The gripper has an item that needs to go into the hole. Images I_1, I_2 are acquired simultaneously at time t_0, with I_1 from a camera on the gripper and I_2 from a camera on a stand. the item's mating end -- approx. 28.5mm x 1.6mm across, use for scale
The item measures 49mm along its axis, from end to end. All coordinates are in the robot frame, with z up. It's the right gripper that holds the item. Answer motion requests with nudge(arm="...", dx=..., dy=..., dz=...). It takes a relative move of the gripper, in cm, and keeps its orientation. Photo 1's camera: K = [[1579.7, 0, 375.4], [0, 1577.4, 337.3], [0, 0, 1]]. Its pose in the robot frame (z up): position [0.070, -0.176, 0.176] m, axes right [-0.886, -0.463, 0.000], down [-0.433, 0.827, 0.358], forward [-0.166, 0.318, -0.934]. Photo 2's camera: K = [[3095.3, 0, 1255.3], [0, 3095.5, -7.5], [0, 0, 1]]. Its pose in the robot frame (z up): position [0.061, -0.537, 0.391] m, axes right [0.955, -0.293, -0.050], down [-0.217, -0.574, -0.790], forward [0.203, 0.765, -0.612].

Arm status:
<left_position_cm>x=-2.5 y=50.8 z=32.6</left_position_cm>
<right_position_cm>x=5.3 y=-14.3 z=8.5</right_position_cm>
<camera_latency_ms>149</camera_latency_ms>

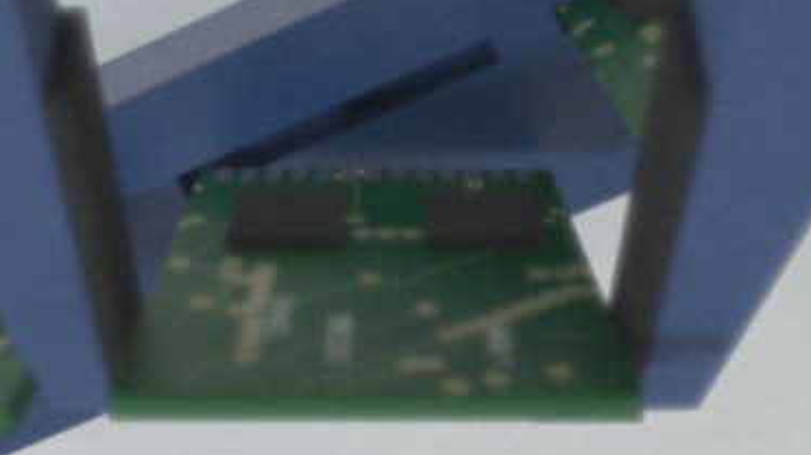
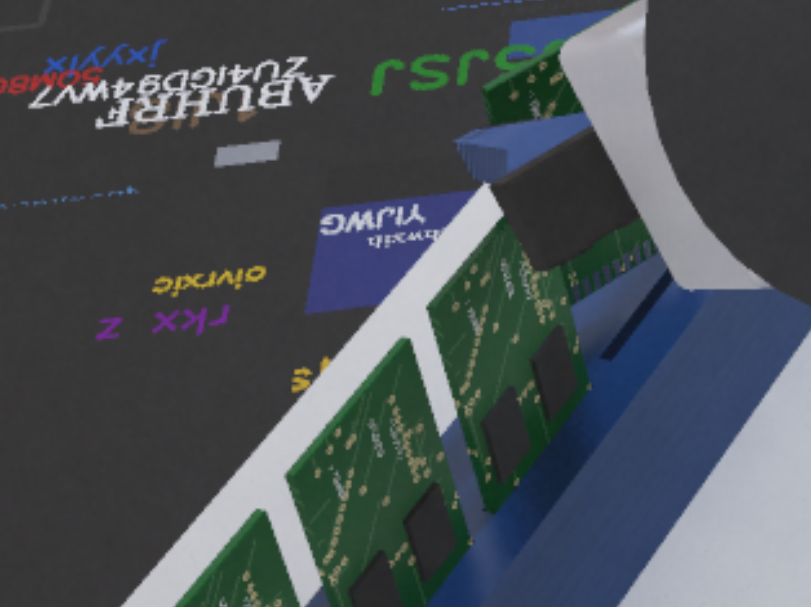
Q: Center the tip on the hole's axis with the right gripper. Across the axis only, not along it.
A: nudge(arm="right", dx=0.5, dy=-0.2, dz=0.0)
